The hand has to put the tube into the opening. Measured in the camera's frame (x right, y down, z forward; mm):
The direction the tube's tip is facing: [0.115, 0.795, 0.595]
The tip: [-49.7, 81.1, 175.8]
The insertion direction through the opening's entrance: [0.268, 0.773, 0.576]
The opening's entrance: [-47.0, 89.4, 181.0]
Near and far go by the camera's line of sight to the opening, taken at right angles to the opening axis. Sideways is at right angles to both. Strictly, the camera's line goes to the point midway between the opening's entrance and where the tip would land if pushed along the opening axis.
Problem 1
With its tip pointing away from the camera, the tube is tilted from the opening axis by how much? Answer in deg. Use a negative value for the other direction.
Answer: 6
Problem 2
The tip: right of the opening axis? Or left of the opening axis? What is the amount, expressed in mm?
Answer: Right, 0.6 mm
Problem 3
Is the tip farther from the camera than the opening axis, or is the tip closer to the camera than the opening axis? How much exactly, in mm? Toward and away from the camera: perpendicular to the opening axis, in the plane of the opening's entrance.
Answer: Farther, 0.6 mm
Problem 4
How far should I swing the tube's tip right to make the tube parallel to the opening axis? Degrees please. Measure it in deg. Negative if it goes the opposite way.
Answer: 6
